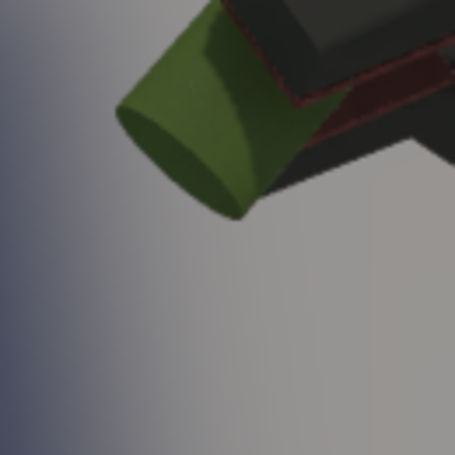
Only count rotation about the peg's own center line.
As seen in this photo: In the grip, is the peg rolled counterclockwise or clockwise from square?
Clockwise

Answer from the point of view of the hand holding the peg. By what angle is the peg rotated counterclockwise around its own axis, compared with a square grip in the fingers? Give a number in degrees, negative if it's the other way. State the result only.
11

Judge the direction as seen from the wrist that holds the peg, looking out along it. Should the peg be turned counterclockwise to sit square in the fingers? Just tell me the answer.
No

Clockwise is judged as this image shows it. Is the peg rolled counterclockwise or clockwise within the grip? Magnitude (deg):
Clockwise, 11°
